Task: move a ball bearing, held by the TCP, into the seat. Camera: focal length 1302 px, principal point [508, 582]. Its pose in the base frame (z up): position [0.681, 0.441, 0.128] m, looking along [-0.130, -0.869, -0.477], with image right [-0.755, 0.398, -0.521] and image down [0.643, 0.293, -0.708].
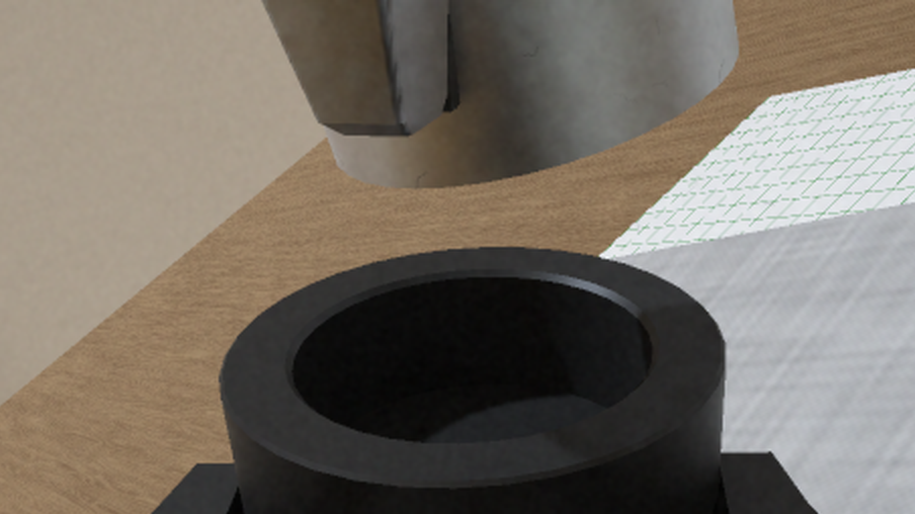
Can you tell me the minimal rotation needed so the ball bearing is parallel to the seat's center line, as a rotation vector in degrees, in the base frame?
[-4, -11, 1]

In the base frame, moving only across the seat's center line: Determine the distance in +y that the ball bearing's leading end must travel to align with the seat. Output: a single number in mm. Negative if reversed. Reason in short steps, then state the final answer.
Move right ≈ -6.1 mm, along [-0.79, 0.39, -0.48]
Move away from the camera ≈ 2.7 mm, along [-0.47, -0.88, 0.06]
y: -6.1 × 0.39 + 2.7 × -0.88 = -4.8 mm
Final answer: -4.8

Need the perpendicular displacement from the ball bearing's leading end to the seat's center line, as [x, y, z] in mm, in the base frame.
[3.5, -4.8, 3.1]

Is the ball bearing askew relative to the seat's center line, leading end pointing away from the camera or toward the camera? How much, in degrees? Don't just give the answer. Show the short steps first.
If it were straight, the ball bearing would be seen about 73° from end-on
It's seen about 72° from end-on
Its rear end leans 73 - 72 = 1° toward the camera, so its leading end points away from the camera
Final answer: Away, 1°

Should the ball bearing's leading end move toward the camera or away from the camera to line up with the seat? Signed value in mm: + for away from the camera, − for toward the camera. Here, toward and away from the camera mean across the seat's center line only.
2.7

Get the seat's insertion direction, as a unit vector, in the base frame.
[0.40, -0.27, -0.88]

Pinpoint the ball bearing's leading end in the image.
[530, 93]

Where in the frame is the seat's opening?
[471, 346]

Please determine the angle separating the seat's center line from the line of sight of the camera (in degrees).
63°

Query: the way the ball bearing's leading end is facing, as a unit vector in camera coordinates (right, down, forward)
[0.25, 0.75, 0.61]

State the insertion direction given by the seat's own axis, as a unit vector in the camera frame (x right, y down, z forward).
[0.05, 0.80, 0.60]

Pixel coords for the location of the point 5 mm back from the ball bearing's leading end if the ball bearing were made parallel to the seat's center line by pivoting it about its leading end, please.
[528, 25]

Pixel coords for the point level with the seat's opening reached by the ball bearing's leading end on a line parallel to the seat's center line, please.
[540, 356]

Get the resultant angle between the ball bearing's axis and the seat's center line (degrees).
12°
